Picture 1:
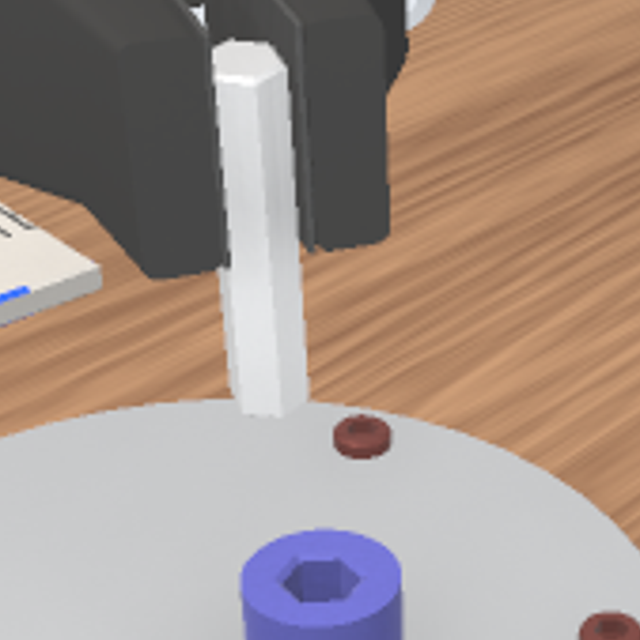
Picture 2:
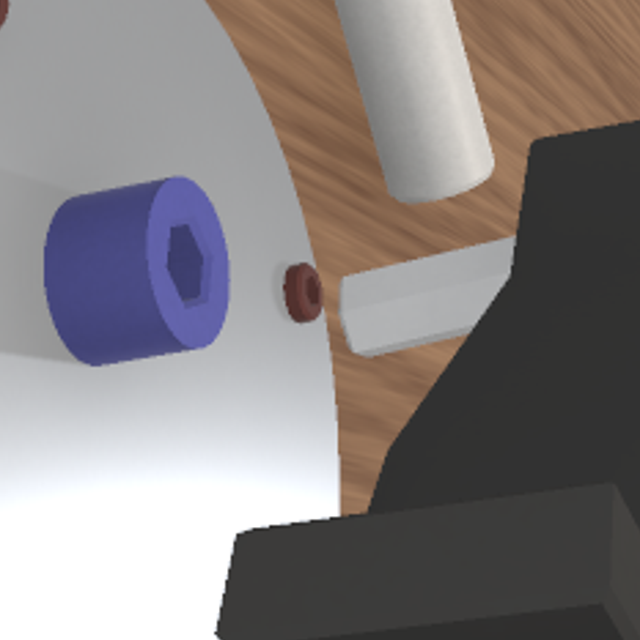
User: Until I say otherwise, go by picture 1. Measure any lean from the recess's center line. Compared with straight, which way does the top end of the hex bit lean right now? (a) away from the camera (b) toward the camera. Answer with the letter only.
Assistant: b
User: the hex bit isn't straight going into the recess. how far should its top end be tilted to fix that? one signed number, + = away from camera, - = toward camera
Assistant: +6°
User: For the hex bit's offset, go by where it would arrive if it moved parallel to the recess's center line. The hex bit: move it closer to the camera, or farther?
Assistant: Closer
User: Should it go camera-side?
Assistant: Yes.
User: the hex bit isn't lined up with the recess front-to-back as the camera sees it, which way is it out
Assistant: back, away from the camera
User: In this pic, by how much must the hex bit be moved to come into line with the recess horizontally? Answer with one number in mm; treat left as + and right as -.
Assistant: -3.7 mm
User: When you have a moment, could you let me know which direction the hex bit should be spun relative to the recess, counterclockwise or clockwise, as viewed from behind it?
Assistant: Counterclockwise
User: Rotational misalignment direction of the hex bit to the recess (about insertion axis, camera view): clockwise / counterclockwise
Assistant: clockwise
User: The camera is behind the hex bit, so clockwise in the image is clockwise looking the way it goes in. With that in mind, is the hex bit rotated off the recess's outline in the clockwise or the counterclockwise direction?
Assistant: It's rotated off in the clockwise direction.
